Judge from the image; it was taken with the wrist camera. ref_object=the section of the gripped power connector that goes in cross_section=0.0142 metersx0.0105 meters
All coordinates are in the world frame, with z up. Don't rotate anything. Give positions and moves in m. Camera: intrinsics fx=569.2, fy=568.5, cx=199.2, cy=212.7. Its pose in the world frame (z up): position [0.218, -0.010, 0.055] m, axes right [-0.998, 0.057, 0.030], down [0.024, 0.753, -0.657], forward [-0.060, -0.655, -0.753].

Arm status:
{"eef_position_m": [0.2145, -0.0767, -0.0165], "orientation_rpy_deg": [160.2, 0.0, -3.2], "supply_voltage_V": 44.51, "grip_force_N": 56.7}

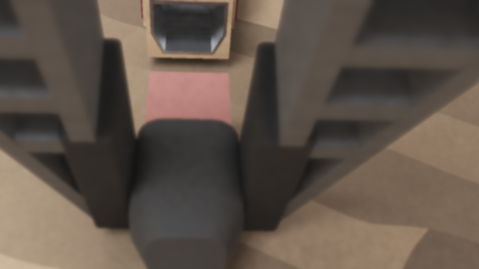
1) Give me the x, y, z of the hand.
[0.2145, -0.0767, -0.0165]
